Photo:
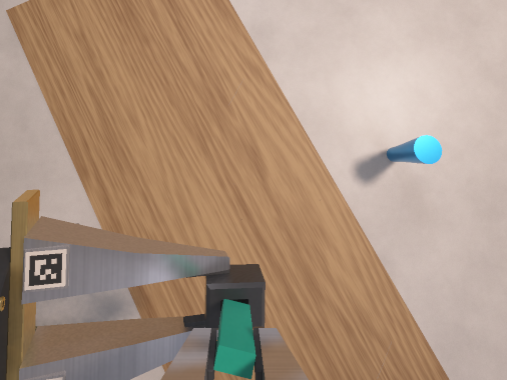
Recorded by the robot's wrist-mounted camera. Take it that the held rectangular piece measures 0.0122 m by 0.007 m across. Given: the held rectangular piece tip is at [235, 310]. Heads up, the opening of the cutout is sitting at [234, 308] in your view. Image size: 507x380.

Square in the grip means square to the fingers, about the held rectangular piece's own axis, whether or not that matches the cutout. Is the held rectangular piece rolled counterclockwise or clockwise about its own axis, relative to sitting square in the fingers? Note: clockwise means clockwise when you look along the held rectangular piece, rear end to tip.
clockwise
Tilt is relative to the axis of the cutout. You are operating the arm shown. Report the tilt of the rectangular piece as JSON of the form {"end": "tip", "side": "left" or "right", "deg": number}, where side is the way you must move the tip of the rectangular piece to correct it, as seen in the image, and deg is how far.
{"end": "tip", "side": "left", "deg": 3}
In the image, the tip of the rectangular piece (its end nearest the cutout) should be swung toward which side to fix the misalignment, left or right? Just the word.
left
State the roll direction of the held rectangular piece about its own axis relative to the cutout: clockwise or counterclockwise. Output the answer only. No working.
clockwise
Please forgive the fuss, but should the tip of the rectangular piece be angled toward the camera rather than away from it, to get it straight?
Yes
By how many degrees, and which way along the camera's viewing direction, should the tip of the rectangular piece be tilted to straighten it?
15° toward the camera
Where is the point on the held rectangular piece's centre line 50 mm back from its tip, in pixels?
[234, 355]
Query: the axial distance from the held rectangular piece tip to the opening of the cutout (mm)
1.8 mm
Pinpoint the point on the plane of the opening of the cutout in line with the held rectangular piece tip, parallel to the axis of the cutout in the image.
[234, 308]
